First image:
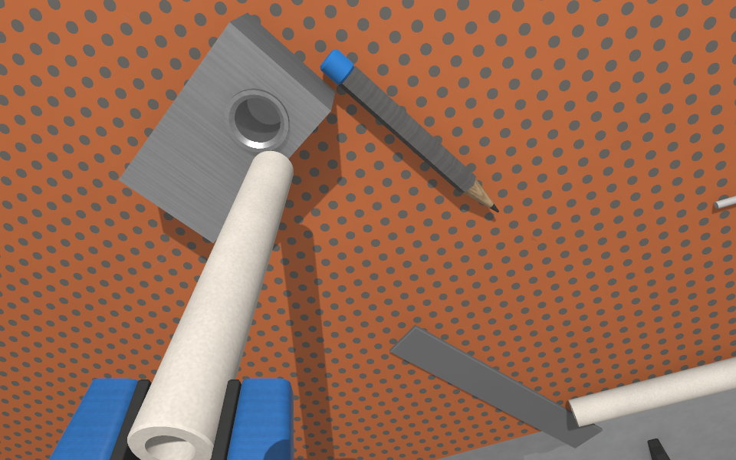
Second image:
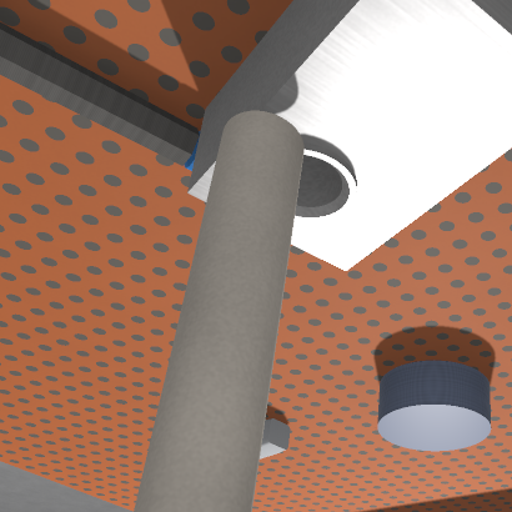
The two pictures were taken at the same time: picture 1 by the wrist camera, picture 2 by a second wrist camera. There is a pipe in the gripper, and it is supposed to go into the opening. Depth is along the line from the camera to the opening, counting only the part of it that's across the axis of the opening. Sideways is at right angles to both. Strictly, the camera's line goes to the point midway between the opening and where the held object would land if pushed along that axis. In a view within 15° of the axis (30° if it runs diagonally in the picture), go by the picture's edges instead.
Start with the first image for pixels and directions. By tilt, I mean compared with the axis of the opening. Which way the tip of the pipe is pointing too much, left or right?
It points too much to the left.
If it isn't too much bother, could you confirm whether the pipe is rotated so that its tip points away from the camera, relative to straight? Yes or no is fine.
No
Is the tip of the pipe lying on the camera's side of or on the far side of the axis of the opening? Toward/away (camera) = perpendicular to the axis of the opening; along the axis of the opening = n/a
Far side
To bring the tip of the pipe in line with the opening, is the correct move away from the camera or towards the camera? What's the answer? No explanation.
Towards
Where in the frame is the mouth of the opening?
(256, 122)
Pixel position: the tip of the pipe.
(272, 170)
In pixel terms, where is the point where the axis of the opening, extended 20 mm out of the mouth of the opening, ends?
(244, 141)
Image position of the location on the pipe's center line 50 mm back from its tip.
(242, 252)
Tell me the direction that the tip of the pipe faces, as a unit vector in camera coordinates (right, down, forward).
[0.00, -0.58, 0.81]
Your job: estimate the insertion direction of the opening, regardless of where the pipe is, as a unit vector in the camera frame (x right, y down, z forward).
[0.00, -0.52, 0.86]
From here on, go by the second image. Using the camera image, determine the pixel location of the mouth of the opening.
(303, 187)
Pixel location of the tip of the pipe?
(263, 143)
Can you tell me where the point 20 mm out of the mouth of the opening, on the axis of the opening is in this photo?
(295, 260)
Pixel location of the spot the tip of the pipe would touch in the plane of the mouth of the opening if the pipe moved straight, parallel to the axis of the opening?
(266, 128)
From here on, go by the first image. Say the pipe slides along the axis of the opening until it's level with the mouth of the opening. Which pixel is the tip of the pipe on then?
(274, 165)
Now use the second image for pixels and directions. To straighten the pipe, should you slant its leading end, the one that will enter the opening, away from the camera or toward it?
toward
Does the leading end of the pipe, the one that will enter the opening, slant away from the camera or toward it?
away
